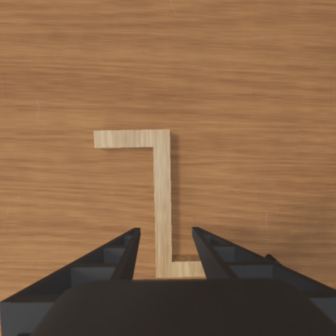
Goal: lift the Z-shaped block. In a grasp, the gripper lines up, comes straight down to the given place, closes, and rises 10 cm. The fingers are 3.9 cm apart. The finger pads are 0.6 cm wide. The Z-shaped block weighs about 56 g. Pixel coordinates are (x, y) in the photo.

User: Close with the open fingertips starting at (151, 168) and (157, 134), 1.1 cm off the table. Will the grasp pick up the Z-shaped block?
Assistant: No.
